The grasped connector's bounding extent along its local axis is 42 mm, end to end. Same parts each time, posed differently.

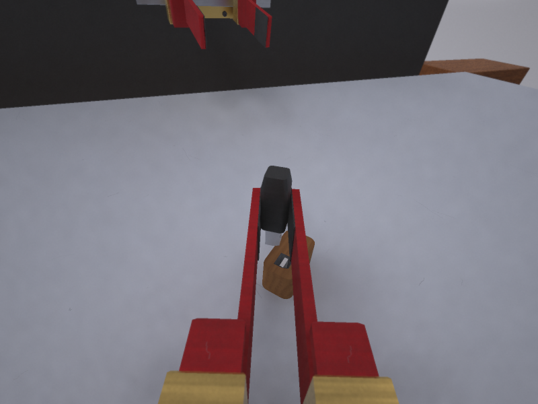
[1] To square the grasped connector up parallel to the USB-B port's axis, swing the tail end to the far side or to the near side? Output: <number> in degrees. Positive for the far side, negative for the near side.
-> -1
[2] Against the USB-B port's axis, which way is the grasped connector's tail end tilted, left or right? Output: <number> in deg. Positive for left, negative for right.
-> 2
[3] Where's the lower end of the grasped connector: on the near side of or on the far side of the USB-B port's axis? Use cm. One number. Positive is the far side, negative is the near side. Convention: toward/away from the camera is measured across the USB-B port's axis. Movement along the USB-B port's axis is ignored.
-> 0.35

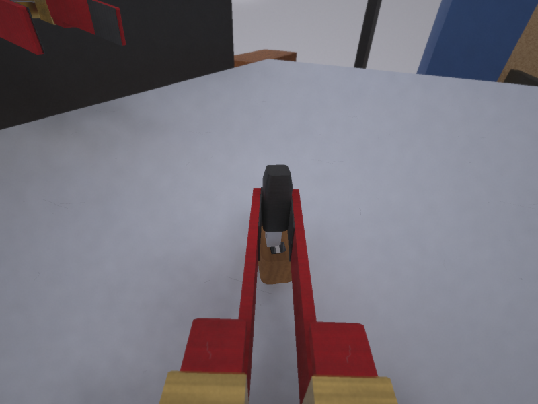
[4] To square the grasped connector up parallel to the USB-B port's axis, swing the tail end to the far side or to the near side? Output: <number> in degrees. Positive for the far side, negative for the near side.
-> -2
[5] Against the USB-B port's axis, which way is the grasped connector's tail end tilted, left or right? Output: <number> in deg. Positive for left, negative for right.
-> 0

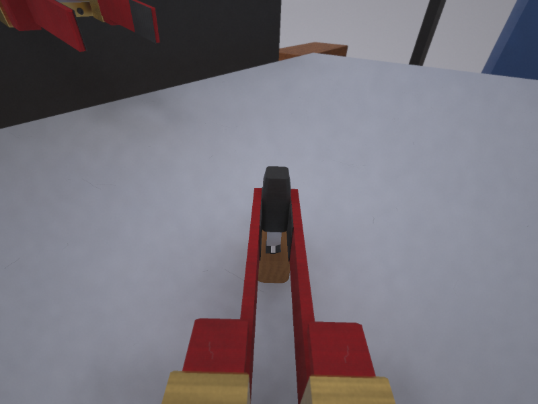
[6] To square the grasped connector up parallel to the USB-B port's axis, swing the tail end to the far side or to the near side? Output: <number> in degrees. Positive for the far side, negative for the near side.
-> 0
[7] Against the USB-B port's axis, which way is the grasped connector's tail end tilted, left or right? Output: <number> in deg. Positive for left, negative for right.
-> 0
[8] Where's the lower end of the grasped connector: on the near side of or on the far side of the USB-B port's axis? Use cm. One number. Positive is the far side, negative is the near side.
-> 0.00

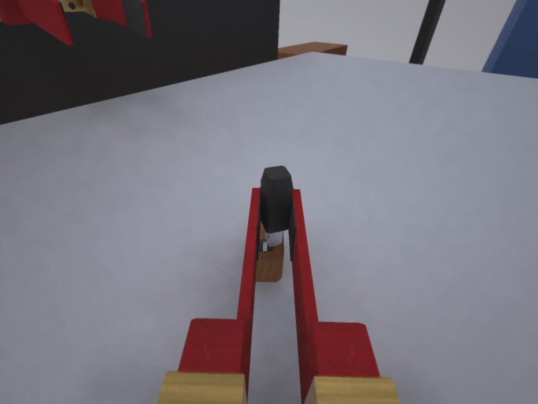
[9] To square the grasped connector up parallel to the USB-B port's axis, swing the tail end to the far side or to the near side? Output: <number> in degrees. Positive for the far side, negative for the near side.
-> 0
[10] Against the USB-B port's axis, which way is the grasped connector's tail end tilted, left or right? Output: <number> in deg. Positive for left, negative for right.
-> 0
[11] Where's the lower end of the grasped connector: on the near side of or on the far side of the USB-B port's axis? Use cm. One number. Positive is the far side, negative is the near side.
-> 0.20

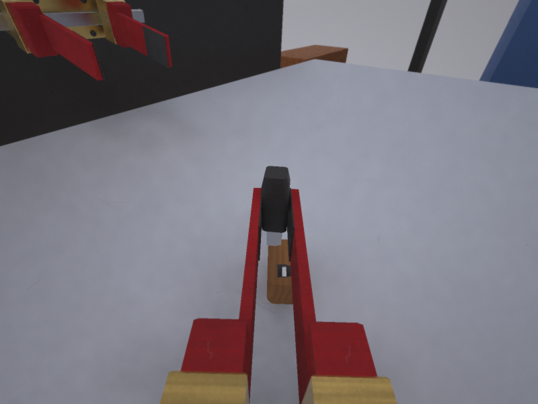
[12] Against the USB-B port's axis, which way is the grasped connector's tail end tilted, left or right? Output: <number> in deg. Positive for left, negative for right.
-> 1
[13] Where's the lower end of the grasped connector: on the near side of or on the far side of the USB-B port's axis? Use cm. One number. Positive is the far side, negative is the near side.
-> 0.30

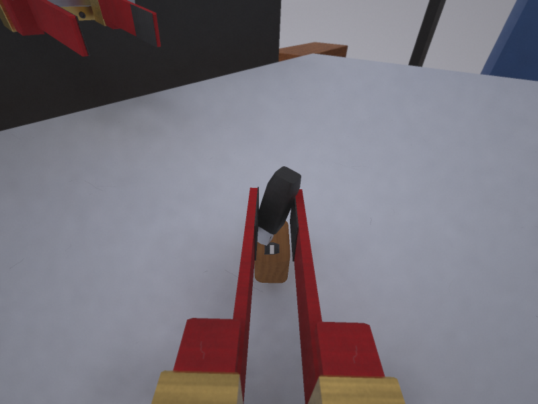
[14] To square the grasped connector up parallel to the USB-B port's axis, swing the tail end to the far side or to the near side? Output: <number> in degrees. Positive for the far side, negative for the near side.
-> 0
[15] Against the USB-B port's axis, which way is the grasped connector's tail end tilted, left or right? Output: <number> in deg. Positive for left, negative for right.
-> -14
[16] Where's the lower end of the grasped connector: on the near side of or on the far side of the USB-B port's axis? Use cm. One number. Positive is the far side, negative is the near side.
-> -0.17

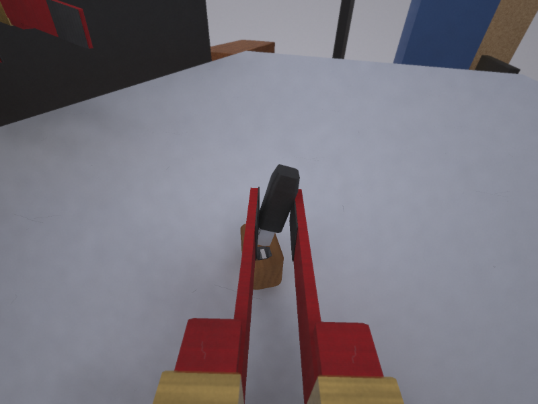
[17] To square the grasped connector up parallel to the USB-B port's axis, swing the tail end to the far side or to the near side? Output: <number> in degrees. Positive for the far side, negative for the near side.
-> -4
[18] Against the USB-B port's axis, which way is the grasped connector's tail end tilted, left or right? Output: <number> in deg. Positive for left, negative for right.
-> -14
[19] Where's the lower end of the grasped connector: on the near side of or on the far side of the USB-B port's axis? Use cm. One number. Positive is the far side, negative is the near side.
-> 0.16

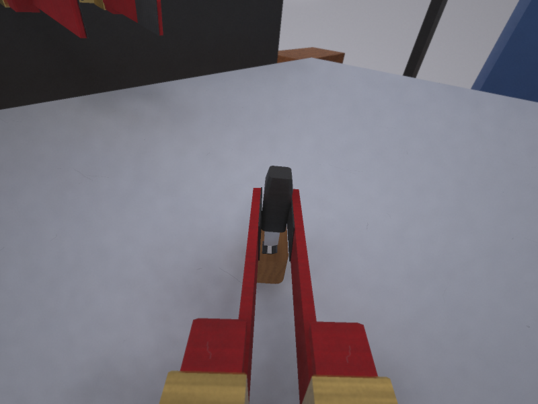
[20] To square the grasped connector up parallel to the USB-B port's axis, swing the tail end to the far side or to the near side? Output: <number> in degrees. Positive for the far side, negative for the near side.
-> 0
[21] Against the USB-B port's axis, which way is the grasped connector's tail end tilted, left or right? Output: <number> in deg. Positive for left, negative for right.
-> 0
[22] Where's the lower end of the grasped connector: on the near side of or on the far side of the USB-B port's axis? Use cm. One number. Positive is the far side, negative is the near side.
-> 0.00
